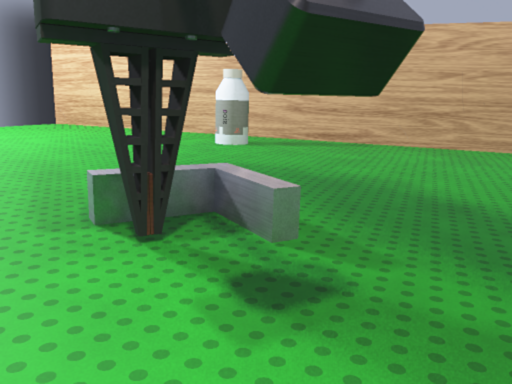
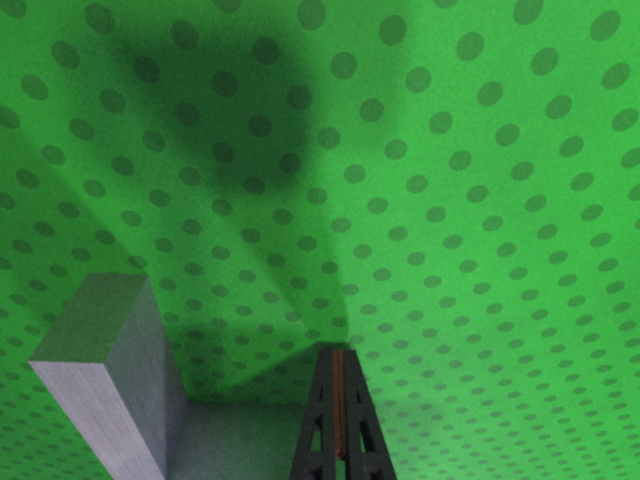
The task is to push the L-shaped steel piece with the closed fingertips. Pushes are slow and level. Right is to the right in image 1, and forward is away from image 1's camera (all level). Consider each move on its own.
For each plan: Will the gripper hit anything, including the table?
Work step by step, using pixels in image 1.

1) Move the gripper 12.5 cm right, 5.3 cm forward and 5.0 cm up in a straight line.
Path of the gripper's tip: (148, 233) to (377, 132)
Height above the table: 0.4 cm to 5.5 cm
After 5.2 cm, a finger hits the L-shaped steel piece at (255, 181).
Answer: Yes.

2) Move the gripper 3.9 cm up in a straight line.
Path of the gripper's tip: (148, 233) to (146, 156)
Height above the table: 0.4 cm to 4.3 cm
Nothing is in the way.
Answer: No.

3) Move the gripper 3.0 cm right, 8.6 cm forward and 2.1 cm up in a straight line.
Path of the gripper's tip: (148, 233) to (221, 167)
Height above the table: 0.4 cm to 2.5 cm
After 5.8 cm, a finger hits the L-shaped steel piece at (206, 168).
Answer: Yes.
